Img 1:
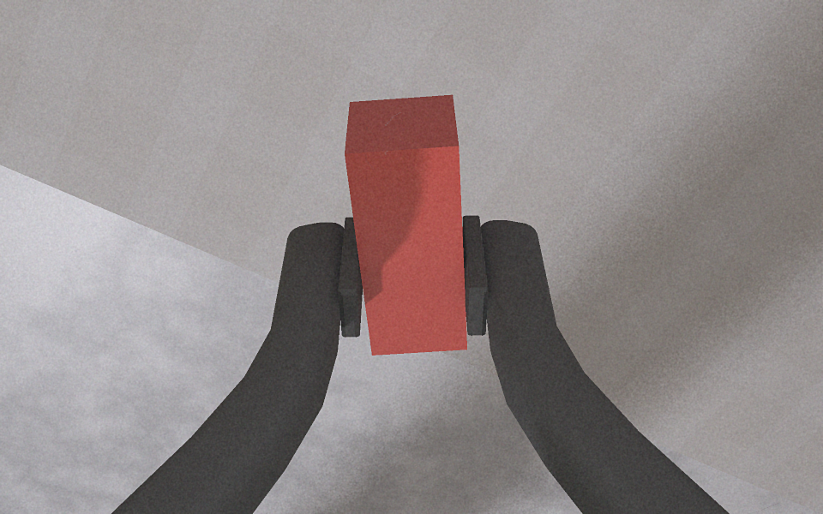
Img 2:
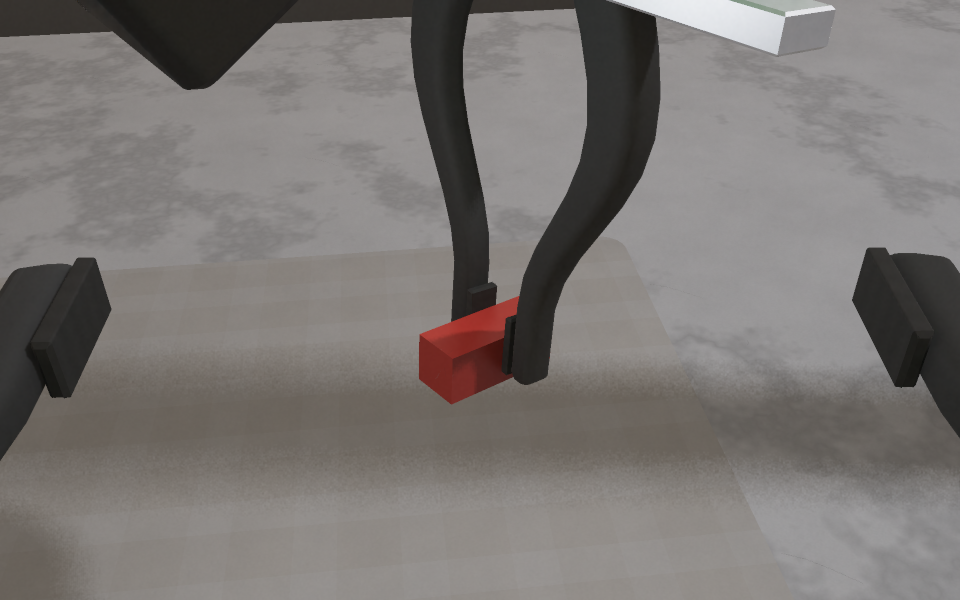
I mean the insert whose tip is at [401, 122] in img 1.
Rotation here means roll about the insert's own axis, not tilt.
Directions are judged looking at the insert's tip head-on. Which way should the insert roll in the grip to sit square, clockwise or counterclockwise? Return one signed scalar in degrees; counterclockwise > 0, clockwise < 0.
0
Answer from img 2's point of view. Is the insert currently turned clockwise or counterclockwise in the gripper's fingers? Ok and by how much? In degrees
0°
